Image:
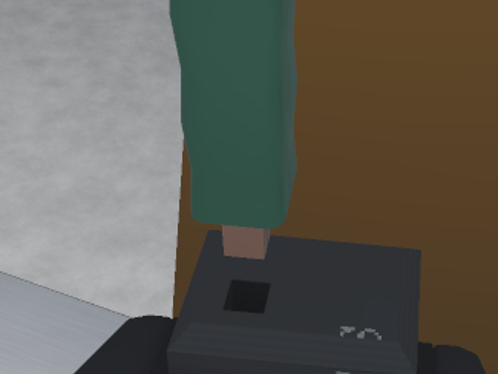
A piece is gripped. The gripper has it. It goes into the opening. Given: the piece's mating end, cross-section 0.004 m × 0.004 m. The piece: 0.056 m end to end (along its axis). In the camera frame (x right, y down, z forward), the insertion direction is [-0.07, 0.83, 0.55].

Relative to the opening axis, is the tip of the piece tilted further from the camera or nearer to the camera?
Further
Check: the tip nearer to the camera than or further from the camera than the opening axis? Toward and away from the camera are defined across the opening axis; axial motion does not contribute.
Nearer
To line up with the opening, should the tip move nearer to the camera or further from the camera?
Further
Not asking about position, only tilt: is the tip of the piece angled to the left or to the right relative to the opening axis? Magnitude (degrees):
Right, 0.8°
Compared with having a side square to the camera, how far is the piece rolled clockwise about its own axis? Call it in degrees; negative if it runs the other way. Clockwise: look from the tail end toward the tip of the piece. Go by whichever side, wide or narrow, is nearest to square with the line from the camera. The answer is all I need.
13.2
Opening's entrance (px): (247, 296)
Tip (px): (248, 243)
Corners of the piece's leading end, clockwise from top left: (232, 226), (271, 230), (264, 260), (224, 256)
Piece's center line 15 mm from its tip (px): (242, 128)
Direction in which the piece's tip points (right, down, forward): [-0.07, 0.79, 0.61]
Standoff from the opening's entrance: 9.3 mm
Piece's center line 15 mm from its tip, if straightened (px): (245, 121)
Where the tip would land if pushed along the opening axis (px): (249, 307)
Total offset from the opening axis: 1.6 mm
